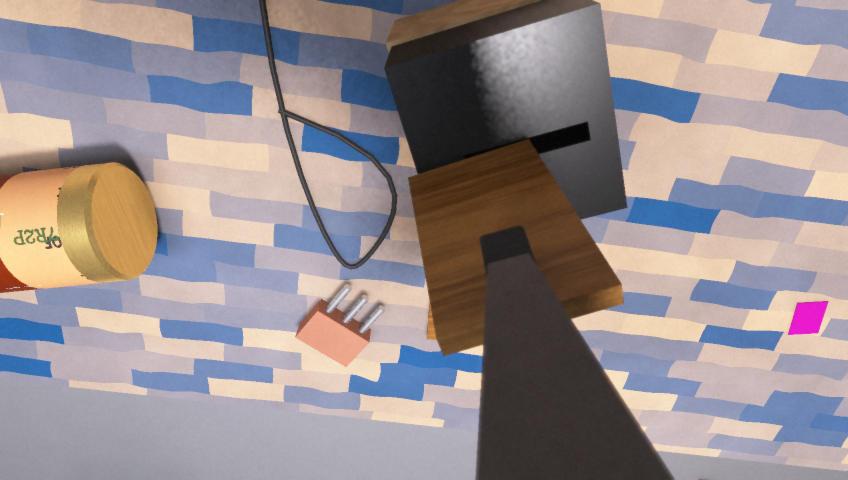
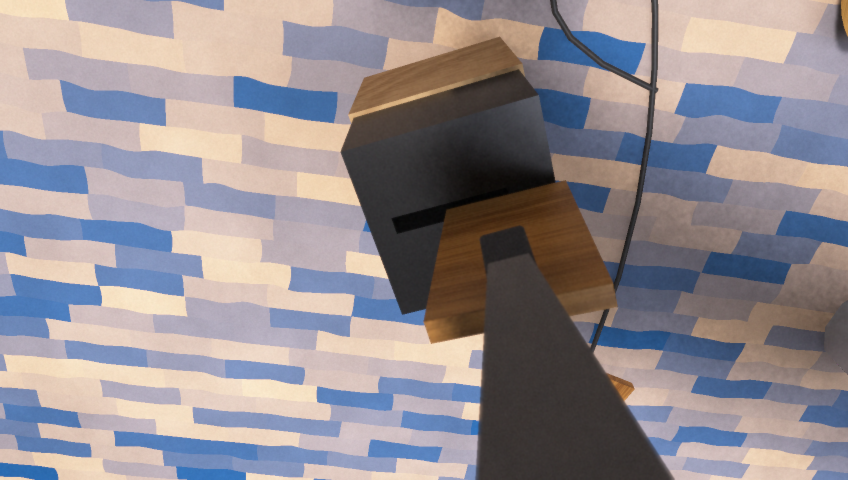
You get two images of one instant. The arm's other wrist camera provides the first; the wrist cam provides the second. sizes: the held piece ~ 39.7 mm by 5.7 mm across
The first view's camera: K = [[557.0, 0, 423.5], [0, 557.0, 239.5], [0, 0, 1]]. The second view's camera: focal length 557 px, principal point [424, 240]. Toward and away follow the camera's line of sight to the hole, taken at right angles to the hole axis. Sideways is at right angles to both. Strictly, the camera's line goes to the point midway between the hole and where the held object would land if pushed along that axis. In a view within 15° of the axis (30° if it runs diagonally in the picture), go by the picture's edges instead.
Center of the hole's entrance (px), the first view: [526, 147]
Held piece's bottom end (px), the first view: [469, 165]
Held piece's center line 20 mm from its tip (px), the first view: [481, 196]
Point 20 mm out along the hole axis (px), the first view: [537, 170]
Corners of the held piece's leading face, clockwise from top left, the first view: [407, 177], [528, 138], [531, 154], [413, 192]
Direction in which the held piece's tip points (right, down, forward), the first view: [-0.11, -0.55, 0.83]
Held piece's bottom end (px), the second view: [506, 203]
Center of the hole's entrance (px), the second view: [450, 211]
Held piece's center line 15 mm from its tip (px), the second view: [508, 218]
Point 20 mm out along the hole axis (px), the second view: [453, 238]
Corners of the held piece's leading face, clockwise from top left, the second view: [446, 209], [565, 179], [569, 196], [451, 225]
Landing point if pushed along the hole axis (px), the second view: [505, 198]
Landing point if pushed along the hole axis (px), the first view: [469, 161]
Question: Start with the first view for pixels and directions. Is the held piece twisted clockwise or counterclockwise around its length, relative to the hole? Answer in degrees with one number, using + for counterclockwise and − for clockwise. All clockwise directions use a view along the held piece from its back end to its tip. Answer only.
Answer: 1
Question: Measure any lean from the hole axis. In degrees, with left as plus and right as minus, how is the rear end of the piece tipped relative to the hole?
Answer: -4°
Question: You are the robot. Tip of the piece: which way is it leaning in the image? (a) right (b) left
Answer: b
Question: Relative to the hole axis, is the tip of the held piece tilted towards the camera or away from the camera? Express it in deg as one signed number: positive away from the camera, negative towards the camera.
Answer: -8
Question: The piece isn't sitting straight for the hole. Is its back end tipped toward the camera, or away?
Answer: Away
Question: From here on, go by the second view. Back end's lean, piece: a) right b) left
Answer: b
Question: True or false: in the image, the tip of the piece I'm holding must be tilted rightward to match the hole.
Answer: False
